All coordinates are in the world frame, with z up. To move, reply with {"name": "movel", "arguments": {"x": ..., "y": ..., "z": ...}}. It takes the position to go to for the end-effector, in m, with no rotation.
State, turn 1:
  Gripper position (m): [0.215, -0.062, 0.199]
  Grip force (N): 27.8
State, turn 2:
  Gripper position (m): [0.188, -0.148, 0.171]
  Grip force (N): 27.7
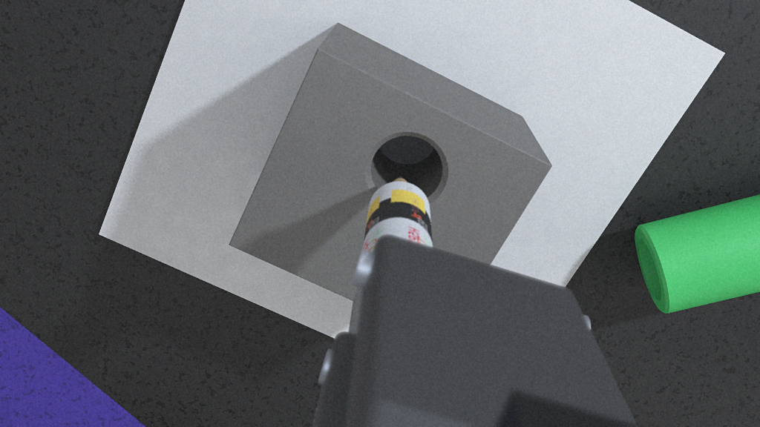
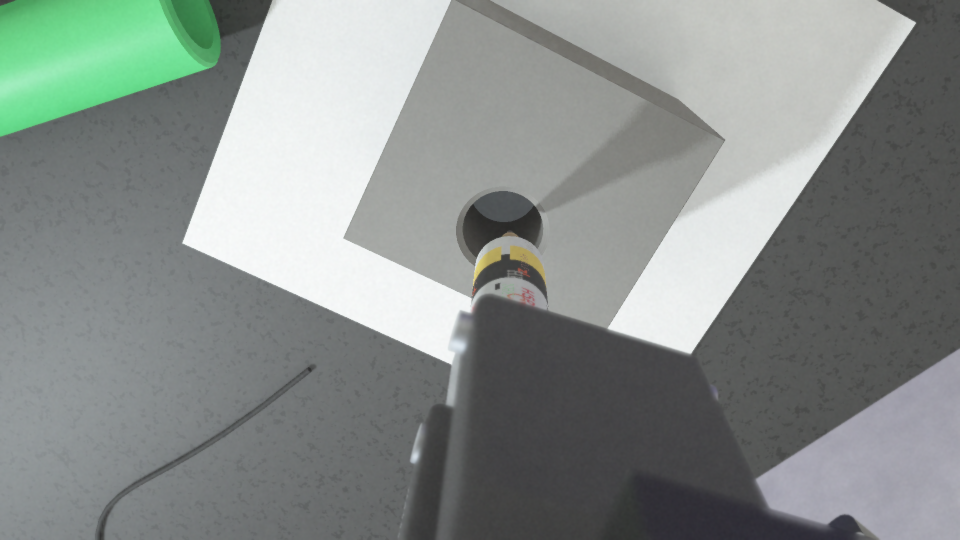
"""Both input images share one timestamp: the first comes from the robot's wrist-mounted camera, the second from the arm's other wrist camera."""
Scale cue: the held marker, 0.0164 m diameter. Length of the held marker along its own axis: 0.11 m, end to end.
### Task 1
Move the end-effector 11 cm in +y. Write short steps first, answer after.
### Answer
Now at [0.188, -0.148, 0.171]
Move by [0.000, 0.110, 0.000]
x: 0.188 + 0.000 = 0.188
y: -0.148 + 0.110 = -0.038
z: 0.171 + 0.000 = 0.171
Final answer: {"name": "movel", "arguments": {"x": 0.188, "y": -0.038, "z": 0.171}}
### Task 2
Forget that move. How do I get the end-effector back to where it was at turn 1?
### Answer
{"name": "movel", "arguments": {"x": 0.215, "y": -0.062, "z": 0.199}}
